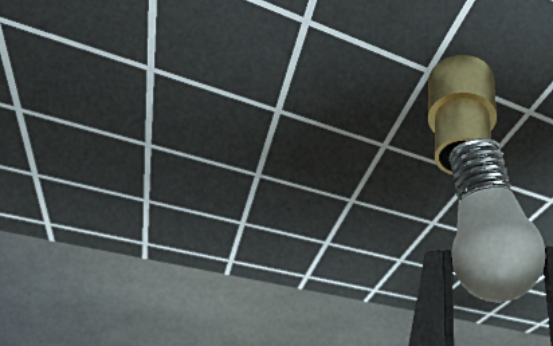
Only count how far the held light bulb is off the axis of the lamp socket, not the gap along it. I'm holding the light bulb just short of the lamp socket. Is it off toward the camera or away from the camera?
It's off toward the camera.
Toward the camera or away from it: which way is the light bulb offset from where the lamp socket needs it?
Toward
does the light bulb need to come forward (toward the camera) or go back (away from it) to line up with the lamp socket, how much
back, 16 mm
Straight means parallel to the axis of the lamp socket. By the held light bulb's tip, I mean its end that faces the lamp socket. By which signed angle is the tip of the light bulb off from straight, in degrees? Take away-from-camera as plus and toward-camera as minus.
-11°
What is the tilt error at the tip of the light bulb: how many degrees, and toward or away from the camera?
11° toward the camera
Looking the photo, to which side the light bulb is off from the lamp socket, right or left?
Right
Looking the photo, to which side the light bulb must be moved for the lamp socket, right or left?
Left
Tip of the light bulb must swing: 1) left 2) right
2
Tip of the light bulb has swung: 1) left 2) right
1
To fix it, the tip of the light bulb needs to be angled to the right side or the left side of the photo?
It needs to be angled to the right side.
